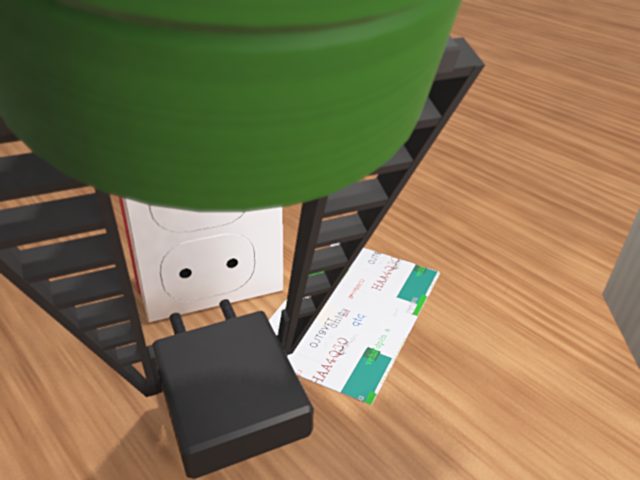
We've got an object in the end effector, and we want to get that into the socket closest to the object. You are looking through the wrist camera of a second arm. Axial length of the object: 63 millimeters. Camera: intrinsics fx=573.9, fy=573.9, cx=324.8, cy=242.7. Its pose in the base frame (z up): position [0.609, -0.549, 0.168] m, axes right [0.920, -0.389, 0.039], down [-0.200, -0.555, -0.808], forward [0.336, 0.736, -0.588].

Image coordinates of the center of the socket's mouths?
(209, 268)

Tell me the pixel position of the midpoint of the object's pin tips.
(199, 309)

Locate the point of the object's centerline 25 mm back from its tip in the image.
(217, 355)

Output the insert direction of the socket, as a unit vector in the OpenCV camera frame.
[-0.39, -0.55, 0.74]

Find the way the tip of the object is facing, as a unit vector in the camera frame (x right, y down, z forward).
[-0.41, -0.57, 0.71]

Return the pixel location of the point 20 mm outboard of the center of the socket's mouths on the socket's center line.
(222, 299)

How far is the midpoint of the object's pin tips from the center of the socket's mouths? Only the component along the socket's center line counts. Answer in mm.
17.3 mm

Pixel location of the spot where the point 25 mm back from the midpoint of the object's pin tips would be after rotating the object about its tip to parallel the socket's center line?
(216, 355)

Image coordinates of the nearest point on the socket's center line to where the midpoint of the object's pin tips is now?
(220, 295)

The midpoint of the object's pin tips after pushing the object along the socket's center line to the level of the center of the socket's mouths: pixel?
(189, 281)

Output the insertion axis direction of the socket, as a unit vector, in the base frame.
[0.00, 1.00, 0.00]

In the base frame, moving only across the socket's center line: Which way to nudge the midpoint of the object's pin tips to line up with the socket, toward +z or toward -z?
+z

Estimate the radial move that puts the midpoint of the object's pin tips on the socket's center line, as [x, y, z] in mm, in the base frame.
[8.2, 0.0, 4.5]

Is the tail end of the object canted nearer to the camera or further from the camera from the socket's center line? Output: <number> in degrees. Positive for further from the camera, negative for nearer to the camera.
1

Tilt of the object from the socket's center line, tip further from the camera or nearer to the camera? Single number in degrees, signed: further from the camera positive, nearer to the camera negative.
-1

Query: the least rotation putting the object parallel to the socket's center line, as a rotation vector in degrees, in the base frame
[-1, 0, -1]

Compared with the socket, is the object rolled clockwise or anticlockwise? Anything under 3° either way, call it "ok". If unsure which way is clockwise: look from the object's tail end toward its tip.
ok

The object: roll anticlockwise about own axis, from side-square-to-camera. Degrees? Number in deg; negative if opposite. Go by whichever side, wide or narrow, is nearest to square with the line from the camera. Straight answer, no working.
-9

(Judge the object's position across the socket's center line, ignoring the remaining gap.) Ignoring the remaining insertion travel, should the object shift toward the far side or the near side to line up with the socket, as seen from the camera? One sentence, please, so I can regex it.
It should shift toward the near side.

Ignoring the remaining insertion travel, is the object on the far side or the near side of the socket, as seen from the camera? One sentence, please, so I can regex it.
It is on the far side.

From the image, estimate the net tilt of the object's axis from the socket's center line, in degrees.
2°
